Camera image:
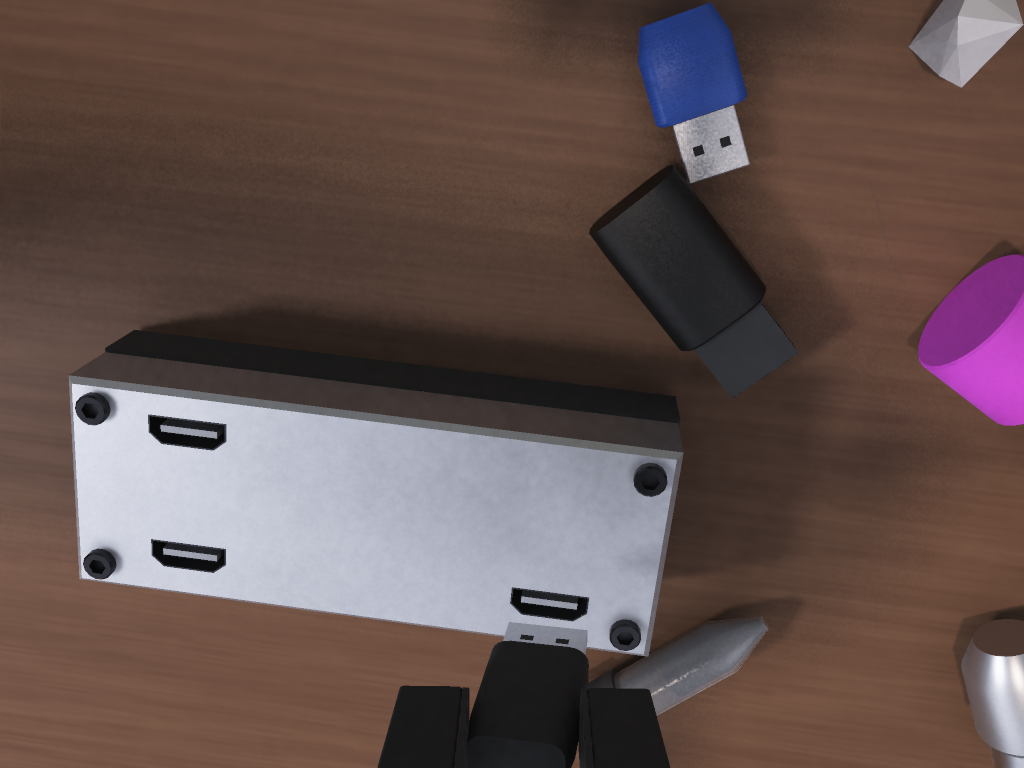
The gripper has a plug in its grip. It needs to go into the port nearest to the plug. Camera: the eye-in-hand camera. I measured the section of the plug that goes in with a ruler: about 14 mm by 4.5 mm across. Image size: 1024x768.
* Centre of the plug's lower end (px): (548, 635)
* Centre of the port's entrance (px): (548, 605)
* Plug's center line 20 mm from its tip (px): (529, 709)
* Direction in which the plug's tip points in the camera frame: [0.18, -0.35, 0.92]
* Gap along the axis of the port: 20 mm
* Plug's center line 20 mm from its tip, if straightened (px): (541, 707)
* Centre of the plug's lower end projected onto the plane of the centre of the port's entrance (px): (553, 578)
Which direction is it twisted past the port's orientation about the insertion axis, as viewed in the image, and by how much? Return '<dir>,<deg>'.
counterclockwise,6
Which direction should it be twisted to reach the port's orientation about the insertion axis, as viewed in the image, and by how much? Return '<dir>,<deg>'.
clockwise,6
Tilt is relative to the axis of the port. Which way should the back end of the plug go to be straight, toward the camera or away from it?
Toward the camera, by 2°.
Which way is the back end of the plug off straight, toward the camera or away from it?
Away from the camera, by 2°.
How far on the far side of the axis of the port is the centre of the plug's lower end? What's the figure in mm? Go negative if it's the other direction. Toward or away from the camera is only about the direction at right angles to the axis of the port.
-6
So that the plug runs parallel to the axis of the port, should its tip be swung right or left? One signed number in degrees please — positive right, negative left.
-5
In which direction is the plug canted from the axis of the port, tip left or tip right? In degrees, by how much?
5° right
